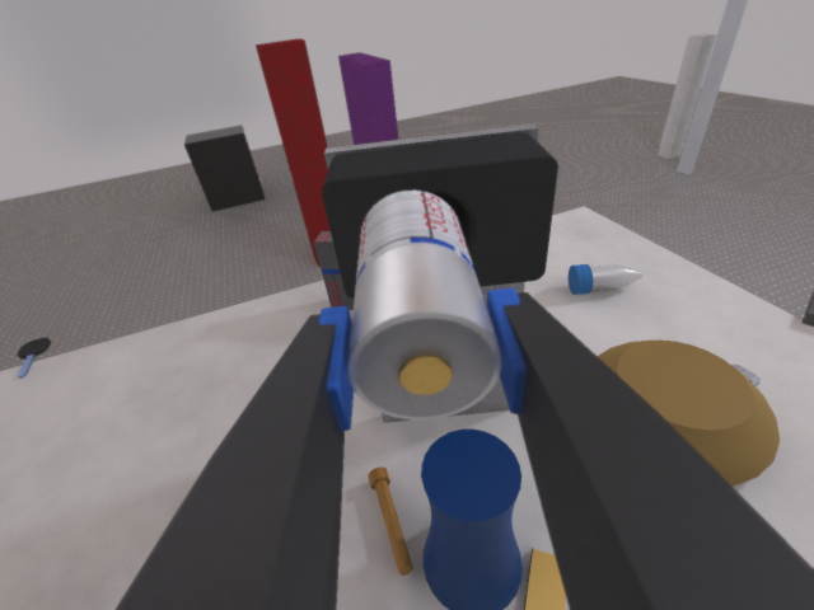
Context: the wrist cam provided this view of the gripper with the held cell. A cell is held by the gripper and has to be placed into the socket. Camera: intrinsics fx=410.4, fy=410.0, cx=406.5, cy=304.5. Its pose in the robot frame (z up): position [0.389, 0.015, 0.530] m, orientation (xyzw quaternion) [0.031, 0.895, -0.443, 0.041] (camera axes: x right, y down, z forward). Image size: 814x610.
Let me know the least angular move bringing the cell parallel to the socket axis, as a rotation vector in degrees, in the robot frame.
[0, 0, 0]
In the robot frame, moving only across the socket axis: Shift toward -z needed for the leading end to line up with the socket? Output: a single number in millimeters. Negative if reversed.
+14
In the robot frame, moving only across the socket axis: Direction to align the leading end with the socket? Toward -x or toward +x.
-x
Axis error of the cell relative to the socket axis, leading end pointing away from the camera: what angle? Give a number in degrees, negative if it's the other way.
0
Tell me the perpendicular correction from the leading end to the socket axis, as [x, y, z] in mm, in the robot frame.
[-7.2, -0.2, -13.8]
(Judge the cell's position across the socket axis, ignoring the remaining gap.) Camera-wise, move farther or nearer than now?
Farther
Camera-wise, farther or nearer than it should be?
Nearer
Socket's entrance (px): (428, 235)
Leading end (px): (410, 237)
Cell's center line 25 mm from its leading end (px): (415, 279)
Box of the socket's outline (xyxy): [384, 193, 471, 272]
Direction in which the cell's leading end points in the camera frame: [-0.04, -0.60, 0.80]
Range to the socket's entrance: 16.8 cm
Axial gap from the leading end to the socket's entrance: 26 mm
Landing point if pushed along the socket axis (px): (407, 205)
